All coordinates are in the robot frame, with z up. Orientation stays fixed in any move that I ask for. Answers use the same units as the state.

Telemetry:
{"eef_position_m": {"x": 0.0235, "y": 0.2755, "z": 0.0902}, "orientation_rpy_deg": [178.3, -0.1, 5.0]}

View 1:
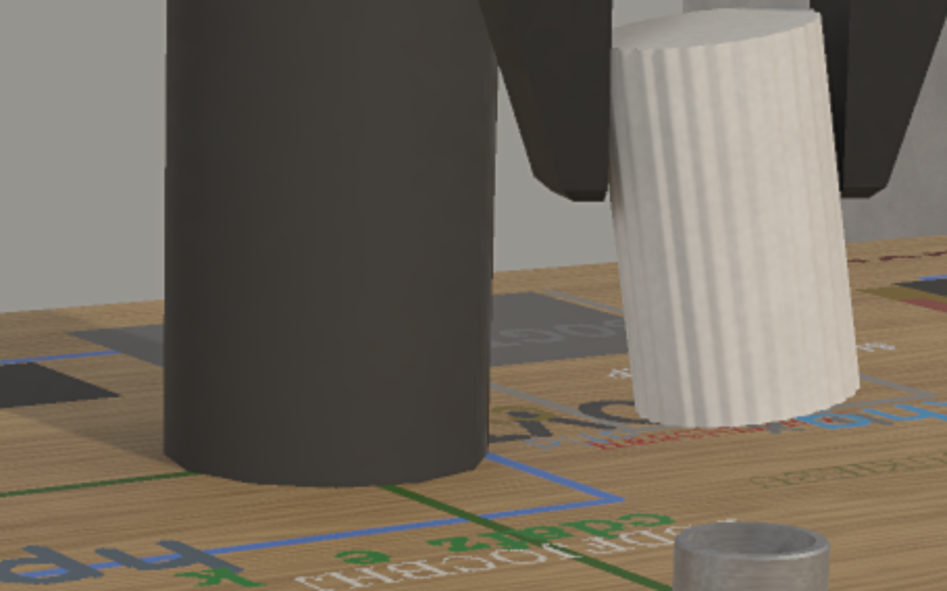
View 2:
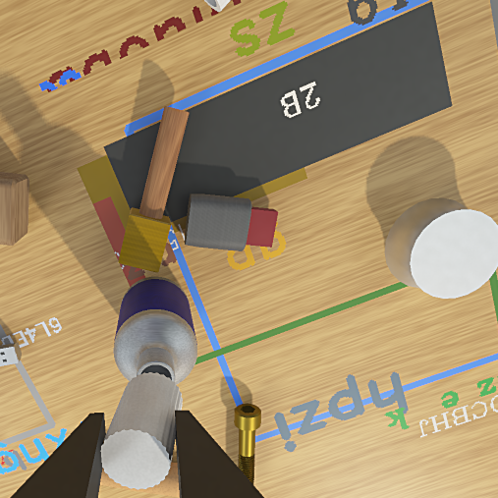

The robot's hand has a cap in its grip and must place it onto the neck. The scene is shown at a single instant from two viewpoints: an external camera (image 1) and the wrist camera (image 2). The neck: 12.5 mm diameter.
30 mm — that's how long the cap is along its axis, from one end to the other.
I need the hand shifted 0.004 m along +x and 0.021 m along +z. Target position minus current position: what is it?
{"x": 0.0040, "y": 0.0000, "z": 0.0210}

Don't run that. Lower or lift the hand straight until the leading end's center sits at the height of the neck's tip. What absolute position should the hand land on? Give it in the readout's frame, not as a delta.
{"x": 0.0235, "y": 0.2755, "z": 0.0785}
